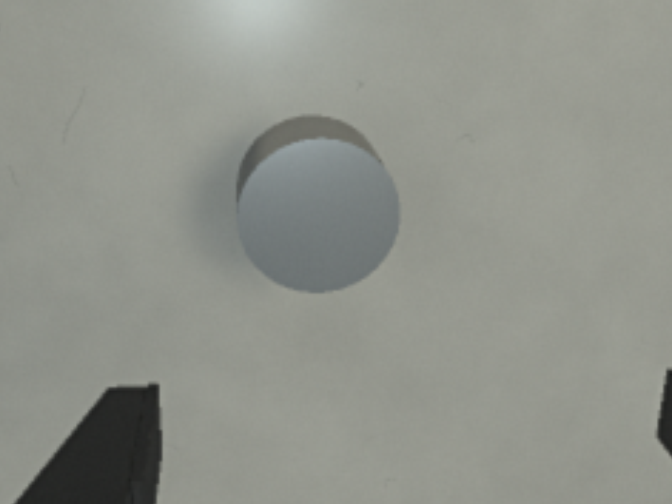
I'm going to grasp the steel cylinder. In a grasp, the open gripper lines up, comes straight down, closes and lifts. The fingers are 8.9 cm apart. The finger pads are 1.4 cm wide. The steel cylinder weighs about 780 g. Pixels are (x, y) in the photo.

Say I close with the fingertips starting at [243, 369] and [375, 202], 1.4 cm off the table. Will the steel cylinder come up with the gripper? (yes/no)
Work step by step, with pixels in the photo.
Way in: a finger hits the steel cylinder at [373, 209].
Answer: no
